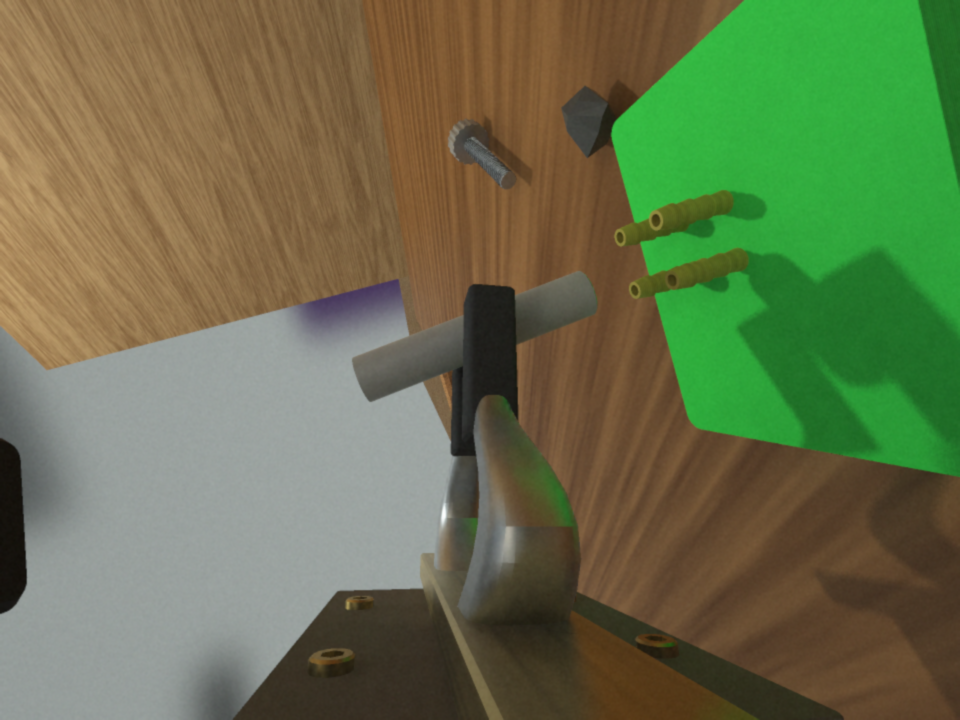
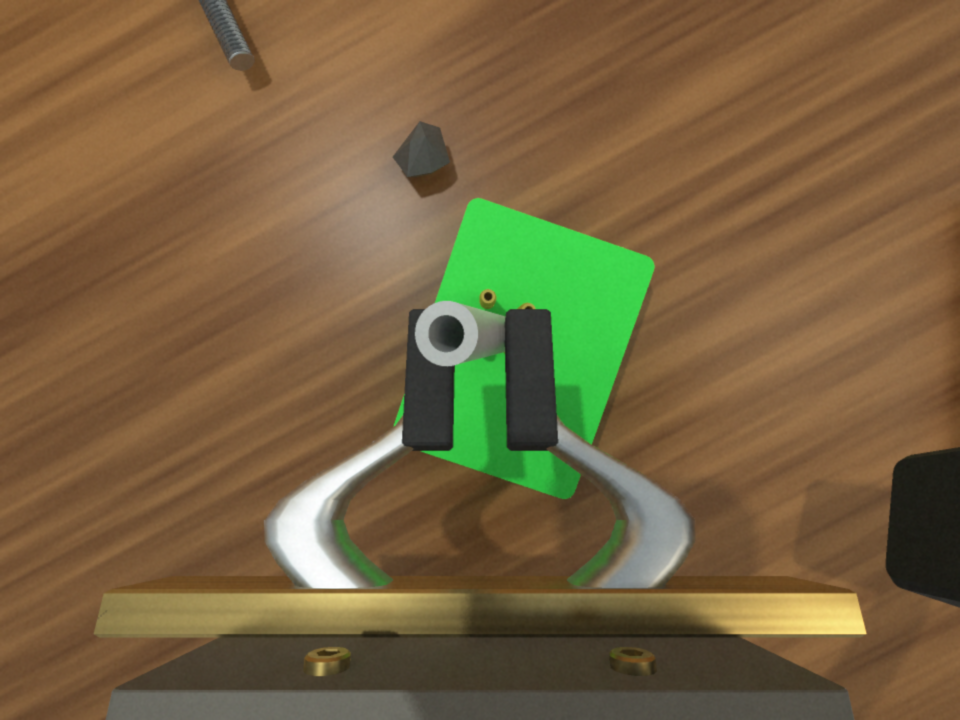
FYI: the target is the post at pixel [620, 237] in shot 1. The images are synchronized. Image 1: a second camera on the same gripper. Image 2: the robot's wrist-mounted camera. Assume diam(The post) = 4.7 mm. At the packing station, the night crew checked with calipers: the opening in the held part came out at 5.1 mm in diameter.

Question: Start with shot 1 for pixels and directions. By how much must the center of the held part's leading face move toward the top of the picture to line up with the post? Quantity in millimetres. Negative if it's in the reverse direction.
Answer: +8.6
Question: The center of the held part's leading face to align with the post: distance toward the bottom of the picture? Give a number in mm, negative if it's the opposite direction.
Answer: -8.6
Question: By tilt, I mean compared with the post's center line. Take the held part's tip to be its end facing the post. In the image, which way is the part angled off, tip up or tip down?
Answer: Tip up
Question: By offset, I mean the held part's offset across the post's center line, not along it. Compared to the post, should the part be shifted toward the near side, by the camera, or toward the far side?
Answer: Toward the far side, 5.9 mm.
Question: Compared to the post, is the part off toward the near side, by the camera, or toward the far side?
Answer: Toward the near side, 5.9 mm.
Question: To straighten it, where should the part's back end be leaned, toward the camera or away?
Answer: It should be leaned toward the camera.
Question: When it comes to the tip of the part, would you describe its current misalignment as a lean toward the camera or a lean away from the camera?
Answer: Toward
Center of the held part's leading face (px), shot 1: [586, 292]
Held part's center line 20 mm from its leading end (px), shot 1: [490, 330]
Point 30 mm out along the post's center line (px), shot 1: [489, 273]
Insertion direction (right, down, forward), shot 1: [0.92, -0.30, 0.26]
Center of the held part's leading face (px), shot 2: [498, 334]
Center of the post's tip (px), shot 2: [488, 296]
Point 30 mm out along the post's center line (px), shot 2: [491, 282]
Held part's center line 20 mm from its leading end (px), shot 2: [482, 334]
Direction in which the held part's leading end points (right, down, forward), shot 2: [0.20, -0.06, 0.98]
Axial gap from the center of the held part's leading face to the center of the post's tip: 14.2 mm
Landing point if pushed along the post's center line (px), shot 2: [496, 334]
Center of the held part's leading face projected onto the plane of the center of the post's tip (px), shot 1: [647, 274]
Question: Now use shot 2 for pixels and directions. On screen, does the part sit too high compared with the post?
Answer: No
